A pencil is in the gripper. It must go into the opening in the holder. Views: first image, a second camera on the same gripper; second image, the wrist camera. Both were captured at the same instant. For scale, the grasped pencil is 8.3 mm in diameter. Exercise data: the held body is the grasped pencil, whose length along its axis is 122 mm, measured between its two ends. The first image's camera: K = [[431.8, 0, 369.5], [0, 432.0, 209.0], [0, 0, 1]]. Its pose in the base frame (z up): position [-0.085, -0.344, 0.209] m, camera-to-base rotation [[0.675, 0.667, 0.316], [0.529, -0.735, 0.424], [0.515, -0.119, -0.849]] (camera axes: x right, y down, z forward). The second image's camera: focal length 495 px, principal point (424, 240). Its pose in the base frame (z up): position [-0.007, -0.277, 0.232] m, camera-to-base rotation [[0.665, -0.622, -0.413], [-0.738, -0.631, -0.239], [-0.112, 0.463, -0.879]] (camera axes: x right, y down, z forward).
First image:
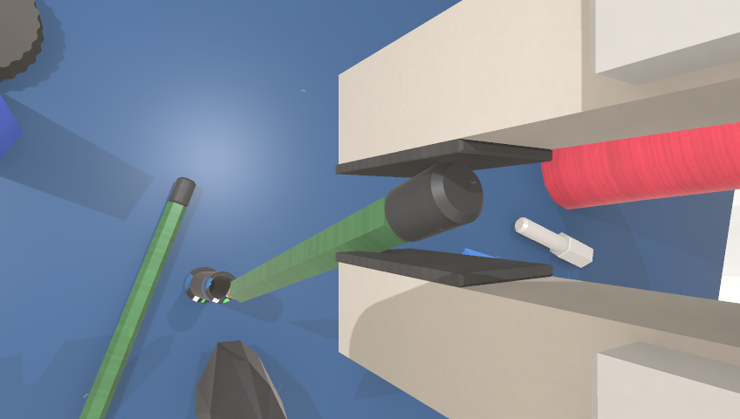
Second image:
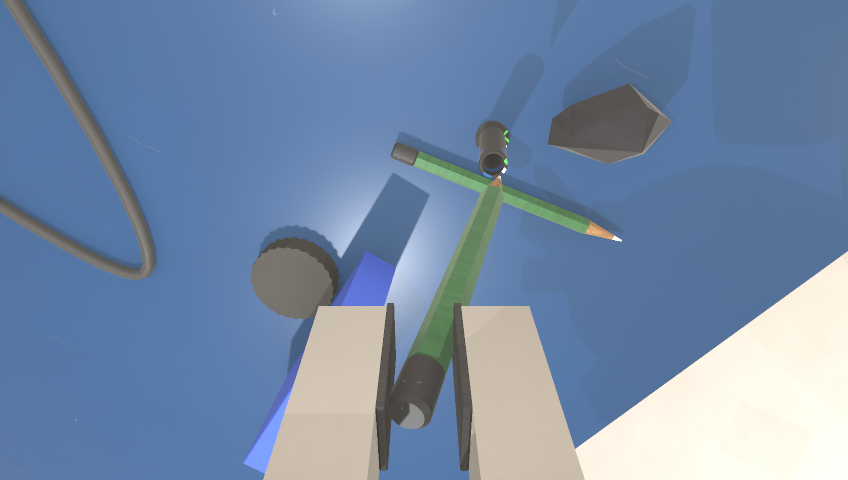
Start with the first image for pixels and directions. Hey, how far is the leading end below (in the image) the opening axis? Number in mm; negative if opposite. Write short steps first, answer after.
Leading end at (227, 295), opening at (222, 287)
Gap along the axis ≈ 11.5 mm
Pushed straight in, it lands at (220, 294)
Its miss has a component of 6.9 px down in the image
Scale that way ≈ 2.71 px/mm
Offset = 6.9 / 2.71 = 2.5 mm
=> 2.5
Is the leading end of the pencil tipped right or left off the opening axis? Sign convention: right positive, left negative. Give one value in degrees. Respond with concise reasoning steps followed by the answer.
Leading end at (227, 295)
50 mm back along its center line: (272, 275)
If it were straight, that would be at (273, 305)
The difference has a component of 1.3 px left
At about 3.81 px/mm, that's 1.3 / 3.81 = 0.3 mm
Its rear end leans asin(0.3 / 50) = 0° that way
=> 0
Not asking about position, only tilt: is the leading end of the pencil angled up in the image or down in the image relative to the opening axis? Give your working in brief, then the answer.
Leading end at (227, 295)
50 mm back along its center line: (272, 275)
If it were straight, that would be at (273, 305)
The difference has a component of 30.5 px up in the image
At about 3.99 px/mm, that's 30.5 / 3.99 = 7.6 mm
Its rear end leans asin(7.6 / 50) = 9° that way, so its leading end points down in the image
=> Down
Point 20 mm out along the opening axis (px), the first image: (235, 289)
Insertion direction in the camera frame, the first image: [-0.52, 0.12, 0.85]
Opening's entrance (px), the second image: (493, 164)
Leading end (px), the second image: (499, 176)
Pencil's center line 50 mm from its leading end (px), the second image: (477, 233)
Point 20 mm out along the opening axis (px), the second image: (493, 182)
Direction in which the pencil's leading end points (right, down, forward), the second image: [0.26, -0.45, 0.86]
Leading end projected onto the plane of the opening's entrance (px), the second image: (499, 166)
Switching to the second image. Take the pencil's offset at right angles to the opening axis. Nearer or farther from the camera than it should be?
farther
